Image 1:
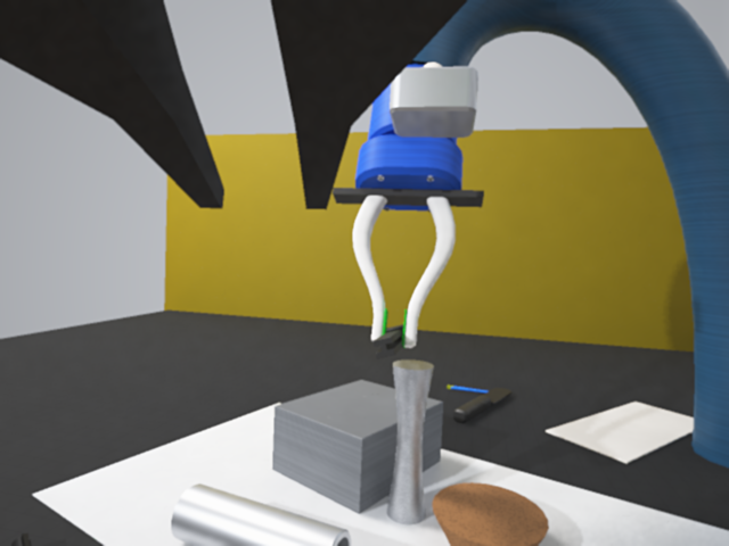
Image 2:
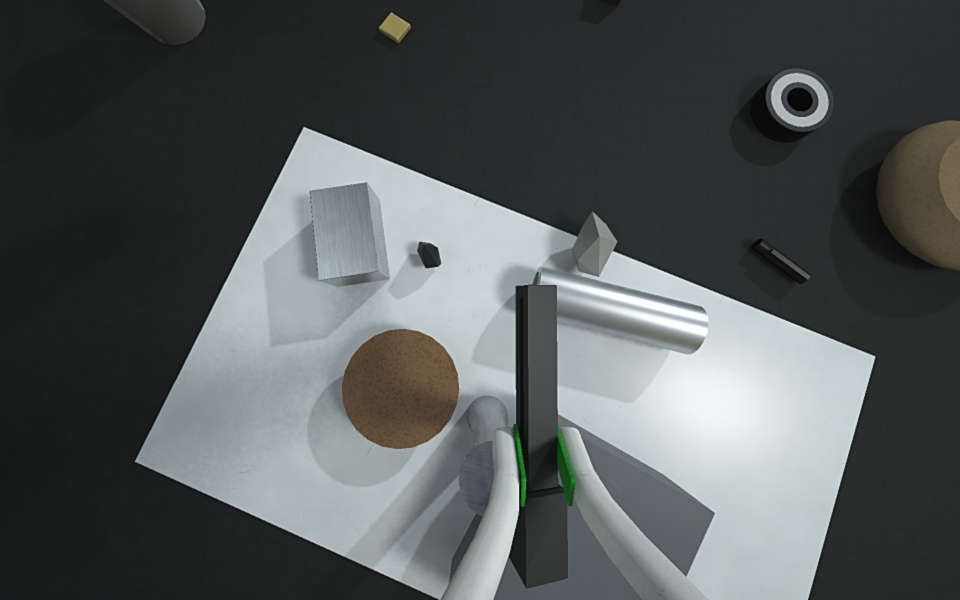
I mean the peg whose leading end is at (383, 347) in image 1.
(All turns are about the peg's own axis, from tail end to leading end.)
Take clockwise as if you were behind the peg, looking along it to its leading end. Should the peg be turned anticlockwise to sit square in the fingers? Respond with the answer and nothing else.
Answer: Yes
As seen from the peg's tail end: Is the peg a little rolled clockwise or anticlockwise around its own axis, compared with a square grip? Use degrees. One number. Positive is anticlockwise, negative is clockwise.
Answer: -16
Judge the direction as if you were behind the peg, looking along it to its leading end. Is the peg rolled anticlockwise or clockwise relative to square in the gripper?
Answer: Clockwise
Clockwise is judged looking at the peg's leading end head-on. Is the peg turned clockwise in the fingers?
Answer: No
